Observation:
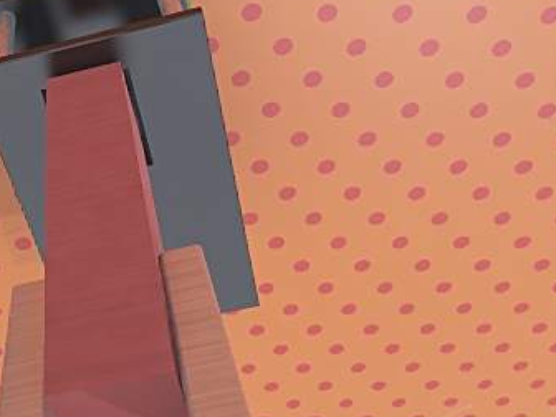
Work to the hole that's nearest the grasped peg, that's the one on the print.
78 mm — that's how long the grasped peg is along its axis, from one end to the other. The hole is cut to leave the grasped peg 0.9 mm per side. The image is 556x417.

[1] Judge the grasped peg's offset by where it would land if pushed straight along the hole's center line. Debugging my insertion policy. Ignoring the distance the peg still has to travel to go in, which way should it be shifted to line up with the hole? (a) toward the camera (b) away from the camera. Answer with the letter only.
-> b

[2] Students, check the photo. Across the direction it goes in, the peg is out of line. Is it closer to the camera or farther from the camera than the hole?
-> Closer
